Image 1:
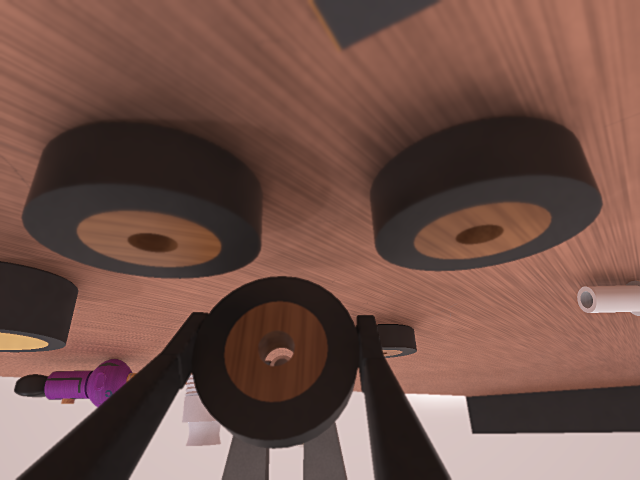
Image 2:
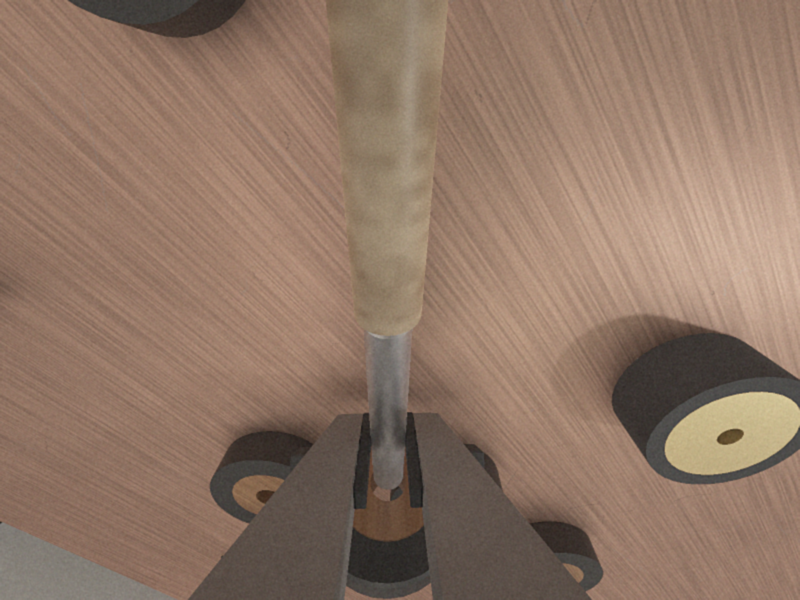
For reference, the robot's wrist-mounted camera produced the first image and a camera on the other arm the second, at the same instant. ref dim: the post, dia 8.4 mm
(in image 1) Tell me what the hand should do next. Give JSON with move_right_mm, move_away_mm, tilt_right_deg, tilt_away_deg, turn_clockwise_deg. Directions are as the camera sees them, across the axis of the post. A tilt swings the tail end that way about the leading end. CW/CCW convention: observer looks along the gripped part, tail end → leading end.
{"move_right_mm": 0.1, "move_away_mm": 0.2, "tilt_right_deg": 0, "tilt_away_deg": 0, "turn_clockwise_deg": 0}
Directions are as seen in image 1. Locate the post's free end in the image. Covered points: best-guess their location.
(281, 366)
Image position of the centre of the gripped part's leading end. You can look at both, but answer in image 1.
(280, 364)
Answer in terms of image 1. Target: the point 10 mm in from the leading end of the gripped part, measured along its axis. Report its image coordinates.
(277, 352)
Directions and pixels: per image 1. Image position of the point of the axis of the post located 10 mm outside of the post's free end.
(278, 355)
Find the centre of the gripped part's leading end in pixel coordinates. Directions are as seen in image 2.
(388, 481)
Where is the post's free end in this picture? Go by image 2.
(388, 476)
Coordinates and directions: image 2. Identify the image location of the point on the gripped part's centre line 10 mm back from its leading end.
(388, 494)
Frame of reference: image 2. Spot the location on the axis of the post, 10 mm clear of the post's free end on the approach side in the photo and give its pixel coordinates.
(388, 490)
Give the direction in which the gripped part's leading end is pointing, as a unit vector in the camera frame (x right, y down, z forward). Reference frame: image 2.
[0.02, -0.76, -0.65]
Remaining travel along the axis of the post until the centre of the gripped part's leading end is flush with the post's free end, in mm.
2.9 mm
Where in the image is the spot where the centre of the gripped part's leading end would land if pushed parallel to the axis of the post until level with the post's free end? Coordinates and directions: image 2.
(388, 477)
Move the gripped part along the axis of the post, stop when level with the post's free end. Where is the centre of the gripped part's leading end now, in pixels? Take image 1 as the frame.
(281, 367)
